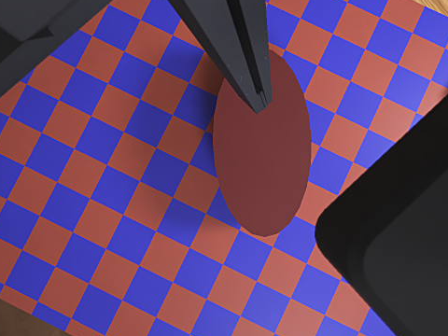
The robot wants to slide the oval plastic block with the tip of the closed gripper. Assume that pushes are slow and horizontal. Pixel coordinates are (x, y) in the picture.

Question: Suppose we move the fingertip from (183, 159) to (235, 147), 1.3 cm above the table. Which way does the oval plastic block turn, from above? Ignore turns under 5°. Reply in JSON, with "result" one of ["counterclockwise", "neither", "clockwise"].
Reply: {"result": "neither"}
